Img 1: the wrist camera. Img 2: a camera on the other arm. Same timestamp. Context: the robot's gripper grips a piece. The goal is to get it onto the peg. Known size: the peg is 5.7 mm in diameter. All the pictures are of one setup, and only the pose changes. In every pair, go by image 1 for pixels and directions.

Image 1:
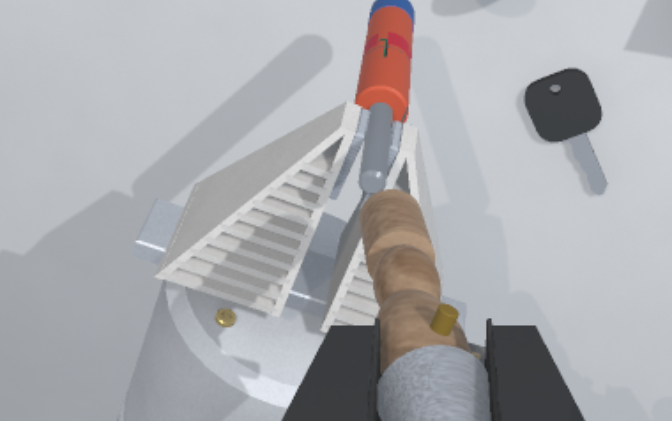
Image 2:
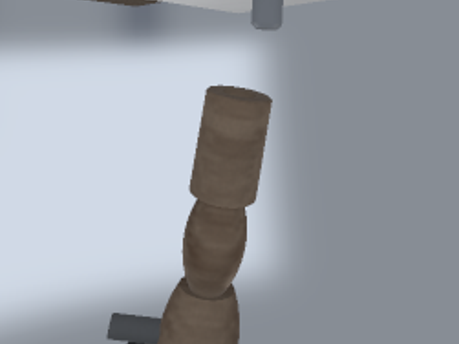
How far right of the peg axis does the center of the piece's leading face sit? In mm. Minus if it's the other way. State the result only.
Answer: 4.2
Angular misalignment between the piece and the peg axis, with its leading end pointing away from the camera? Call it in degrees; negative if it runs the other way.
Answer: 7.5
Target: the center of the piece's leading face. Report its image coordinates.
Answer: [390, 217]

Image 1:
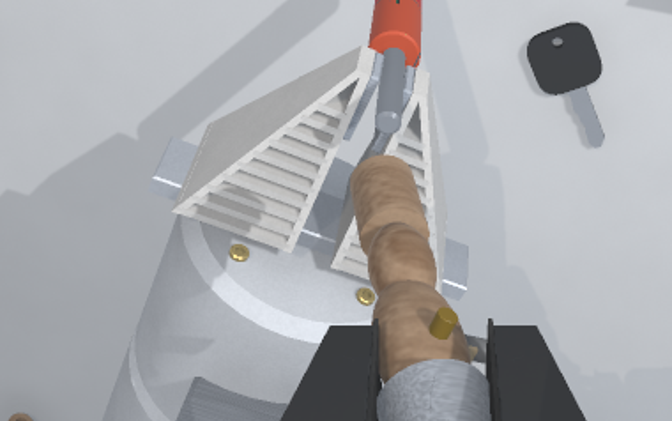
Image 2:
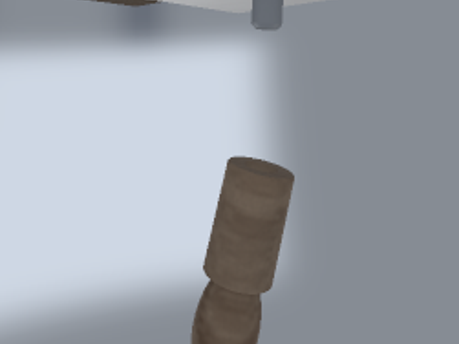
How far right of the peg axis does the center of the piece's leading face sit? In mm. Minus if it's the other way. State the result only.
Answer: -0.2
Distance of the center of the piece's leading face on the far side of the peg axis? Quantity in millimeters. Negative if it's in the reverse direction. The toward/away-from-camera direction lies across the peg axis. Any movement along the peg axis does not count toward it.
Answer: -1.2
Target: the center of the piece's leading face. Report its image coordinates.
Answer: [381, 181]

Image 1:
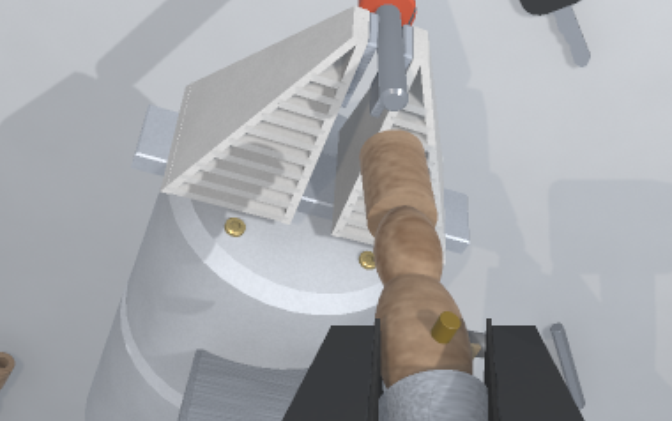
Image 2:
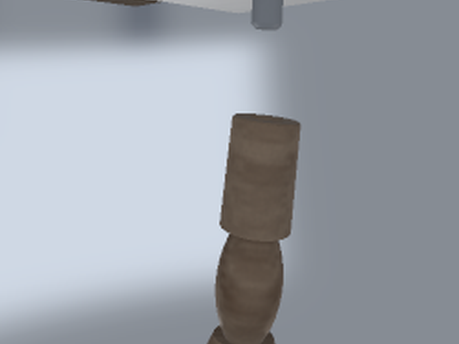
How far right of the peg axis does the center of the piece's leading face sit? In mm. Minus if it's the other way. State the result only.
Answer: -1.1
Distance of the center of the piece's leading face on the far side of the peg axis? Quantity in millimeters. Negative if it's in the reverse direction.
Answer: 0.4
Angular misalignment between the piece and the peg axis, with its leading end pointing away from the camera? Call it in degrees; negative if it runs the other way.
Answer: 0.7
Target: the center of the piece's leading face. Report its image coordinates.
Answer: [391, 154]

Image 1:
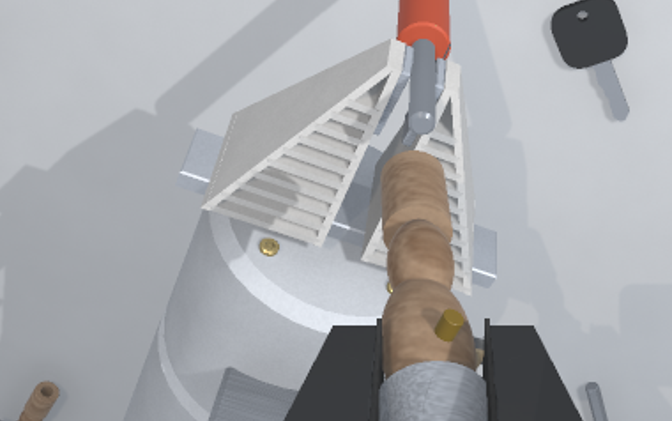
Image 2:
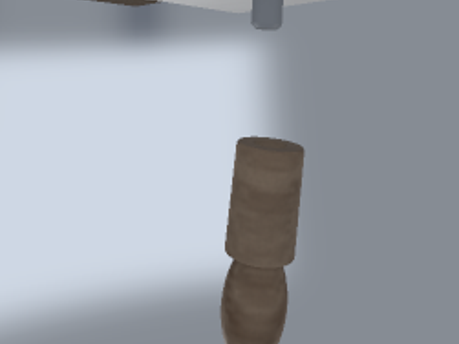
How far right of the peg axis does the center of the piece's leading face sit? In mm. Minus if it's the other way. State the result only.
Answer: -1.6
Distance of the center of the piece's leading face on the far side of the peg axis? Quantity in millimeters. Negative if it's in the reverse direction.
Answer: -1.5
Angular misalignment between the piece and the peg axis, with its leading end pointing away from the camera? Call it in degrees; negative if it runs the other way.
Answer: 2.5
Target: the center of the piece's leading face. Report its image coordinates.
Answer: [412, 176]

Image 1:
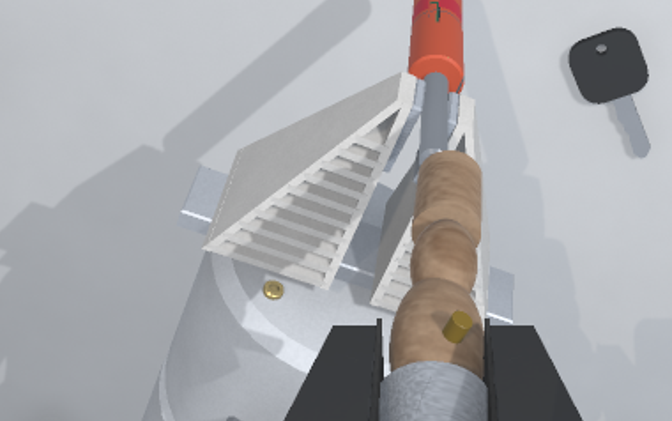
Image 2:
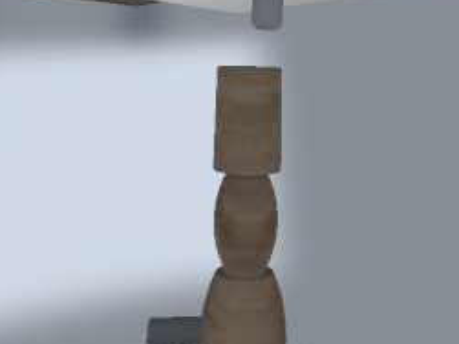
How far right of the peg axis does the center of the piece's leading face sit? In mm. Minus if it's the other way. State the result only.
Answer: 3.3
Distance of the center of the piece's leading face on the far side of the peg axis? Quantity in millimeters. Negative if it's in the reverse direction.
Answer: -1.6
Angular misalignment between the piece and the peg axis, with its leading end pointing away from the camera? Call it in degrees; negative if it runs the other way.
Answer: 0.1
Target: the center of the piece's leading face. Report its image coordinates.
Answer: [450, 176]
